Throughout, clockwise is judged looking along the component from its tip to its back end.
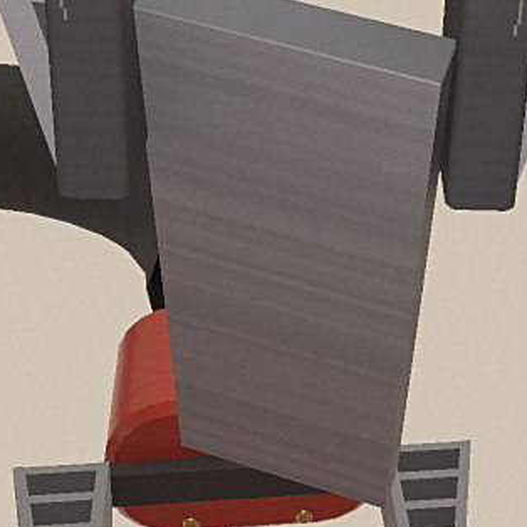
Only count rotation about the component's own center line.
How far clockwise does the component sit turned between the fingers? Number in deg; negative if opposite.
-17
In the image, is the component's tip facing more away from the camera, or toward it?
away
